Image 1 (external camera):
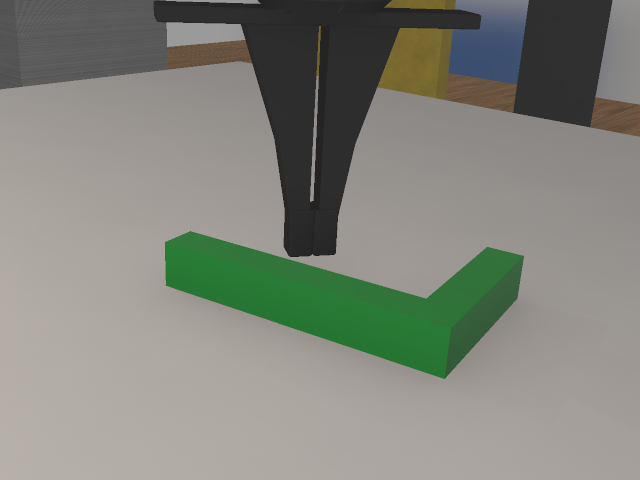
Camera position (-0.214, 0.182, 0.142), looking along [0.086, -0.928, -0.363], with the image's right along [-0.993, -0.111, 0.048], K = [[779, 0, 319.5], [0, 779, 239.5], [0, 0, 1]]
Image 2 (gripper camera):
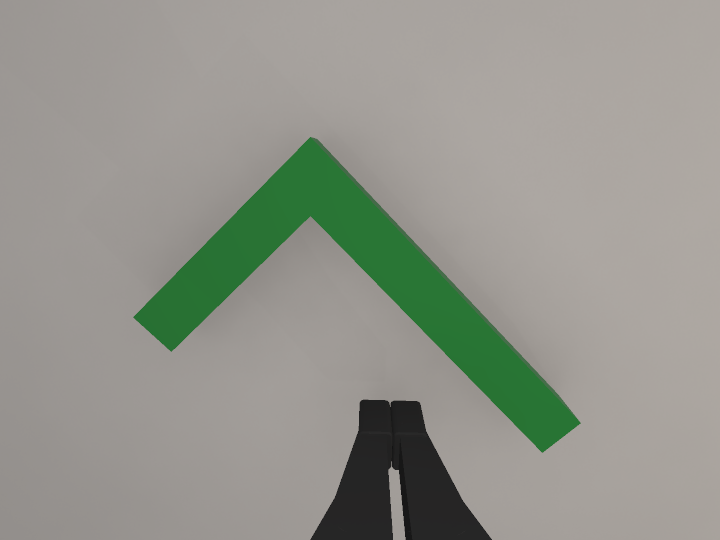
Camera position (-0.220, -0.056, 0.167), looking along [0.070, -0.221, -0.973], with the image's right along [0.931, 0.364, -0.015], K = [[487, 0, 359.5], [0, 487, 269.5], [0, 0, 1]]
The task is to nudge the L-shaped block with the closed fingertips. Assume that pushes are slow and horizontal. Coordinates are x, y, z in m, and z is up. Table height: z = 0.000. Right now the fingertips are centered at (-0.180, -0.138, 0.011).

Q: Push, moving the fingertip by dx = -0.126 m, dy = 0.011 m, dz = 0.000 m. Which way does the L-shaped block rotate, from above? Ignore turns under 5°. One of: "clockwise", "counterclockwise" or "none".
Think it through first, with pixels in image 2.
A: The push goes from (389, 416) to (51, 261).
In image 2, it goes mostly left.
The center of mass is at (363, 285).
The push's line passes below the center of mass.
Pushing left, below the center of mass, turns it clockwise.
Answer: clockwise

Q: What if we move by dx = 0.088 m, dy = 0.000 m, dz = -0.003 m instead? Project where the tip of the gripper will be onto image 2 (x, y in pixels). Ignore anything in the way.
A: (606, 491)
